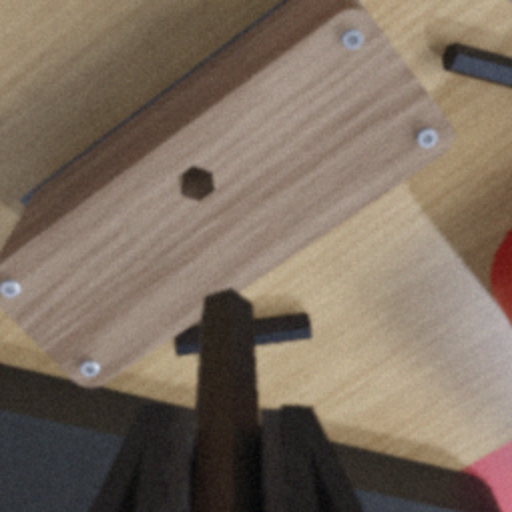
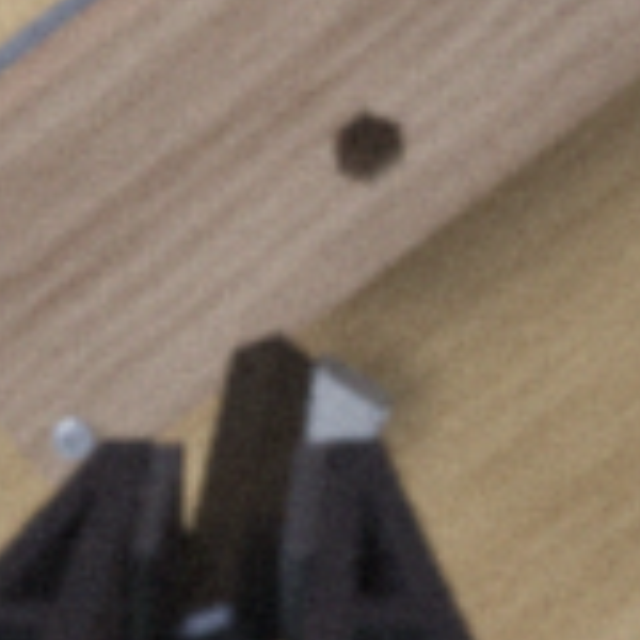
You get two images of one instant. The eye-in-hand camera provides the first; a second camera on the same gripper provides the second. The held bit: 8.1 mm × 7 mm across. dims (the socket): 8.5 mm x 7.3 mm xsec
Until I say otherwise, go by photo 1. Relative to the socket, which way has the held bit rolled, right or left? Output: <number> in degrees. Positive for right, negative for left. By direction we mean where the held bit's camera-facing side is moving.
+17.0

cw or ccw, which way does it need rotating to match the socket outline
ccw

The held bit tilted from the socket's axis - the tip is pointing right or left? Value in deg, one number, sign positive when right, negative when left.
0.0

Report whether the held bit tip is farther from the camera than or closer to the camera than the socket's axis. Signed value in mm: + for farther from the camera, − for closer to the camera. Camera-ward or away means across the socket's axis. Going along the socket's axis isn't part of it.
-3.1

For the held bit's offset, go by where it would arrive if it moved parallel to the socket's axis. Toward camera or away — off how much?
3.1 mm toward the camera.

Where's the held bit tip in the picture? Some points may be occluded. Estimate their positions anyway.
[226, 309]

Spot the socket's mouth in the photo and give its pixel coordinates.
[196, 183]

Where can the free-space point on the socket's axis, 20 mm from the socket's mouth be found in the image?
[191, 232]

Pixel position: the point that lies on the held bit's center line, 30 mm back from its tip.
[226, 487]

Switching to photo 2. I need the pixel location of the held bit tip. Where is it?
[271, 376]

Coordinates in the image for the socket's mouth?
[369, 148]

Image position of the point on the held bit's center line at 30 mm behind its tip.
[232, 585]

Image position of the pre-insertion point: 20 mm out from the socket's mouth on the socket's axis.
[362, 218]

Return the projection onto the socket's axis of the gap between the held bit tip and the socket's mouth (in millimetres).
46.9 mm

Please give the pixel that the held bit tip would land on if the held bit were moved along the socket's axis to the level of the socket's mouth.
[308, 174]

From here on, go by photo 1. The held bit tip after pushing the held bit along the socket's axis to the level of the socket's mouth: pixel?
[226, 171]

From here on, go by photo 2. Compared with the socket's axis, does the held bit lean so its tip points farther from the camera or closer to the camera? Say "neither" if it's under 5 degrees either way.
neither
